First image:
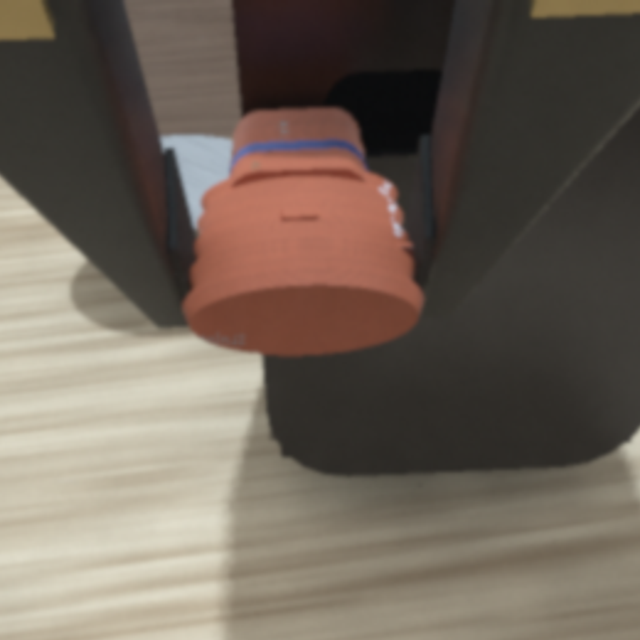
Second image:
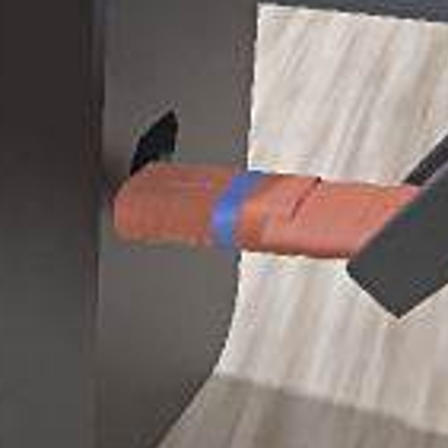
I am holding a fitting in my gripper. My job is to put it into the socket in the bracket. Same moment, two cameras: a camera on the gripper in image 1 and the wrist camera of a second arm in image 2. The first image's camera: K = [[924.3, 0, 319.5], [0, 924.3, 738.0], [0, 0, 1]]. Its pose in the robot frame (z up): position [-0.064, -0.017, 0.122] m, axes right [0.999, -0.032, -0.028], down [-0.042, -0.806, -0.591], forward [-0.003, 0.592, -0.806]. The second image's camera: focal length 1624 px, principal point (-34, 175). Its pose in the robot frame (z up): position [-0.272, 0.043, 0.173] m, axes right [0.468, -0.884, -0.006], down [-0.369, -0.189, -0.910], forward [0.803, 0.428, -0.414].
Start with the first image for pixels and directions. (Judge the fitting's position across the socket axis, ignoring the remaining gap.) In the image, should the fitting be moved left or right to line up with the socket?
Right
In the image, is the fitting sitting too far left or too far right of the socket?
Left
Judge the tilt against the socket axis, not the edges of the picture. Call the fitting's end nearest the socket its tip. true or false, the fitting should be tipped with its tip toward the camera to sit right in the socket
true
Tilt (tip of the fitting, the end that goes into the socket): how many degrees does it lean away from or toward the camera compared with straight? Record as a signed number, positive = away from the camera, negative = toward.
6°
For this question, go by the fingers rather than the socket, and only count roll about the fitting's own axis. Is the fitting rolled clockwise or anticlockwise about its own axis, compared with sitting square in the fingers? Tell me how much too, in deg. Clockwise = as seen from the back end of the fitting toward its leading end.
0°
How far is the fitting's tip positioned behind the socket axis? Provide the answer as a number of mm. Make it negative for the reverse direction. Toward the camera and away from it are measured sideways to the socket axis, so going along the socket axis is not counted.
0
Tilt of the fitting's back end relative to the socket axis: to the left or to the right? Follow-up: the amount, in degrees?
right, 1°
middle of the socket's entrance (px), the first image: (393, 114)
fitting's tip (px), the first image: (296, 141)
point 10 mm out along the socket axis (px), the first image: (399, 145)
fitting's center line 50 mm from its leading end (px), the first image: (302, 287)
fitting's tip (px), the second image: (135, 199)
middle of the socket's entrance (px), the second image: (154, 153)
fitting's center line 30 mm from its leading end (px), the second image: (331, 218)
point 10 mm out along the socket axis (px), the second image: (214, 164)
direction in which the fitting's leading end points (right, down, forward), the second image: [-0.88, -0.08, 0.47]
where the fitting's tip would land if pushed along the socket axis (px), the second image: (120, 196)
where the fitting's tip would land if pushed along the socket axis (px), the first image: (296, 134)
